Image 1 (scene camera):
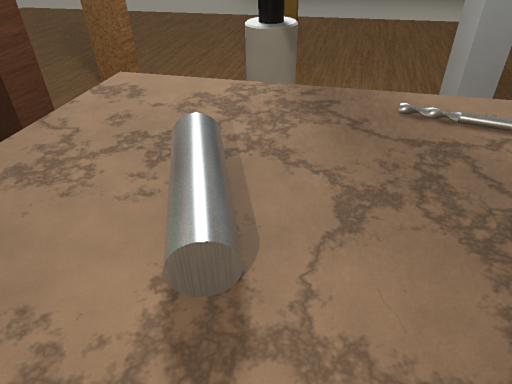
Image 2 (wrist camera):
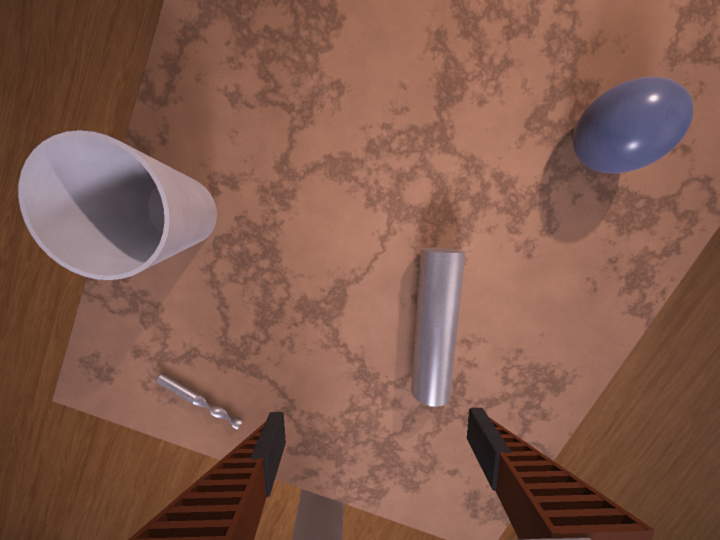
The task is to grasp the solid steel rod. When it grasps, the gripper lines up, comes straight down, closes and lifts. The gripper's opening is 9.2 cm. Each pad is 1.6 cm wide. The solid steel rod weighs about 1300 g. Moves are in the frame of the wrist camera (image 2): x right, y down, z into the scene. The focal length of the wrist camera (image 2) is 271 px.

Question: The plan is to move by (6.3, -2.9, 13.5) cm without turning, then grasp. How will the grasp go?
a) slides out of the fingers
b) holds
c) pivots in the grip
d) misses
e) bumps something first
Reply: b

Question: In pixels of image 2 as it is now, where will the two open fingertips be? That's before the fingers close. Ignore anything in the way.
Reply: (385, 319) and (476, 318)

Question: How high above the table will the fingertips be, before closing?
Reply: 0.5 cm
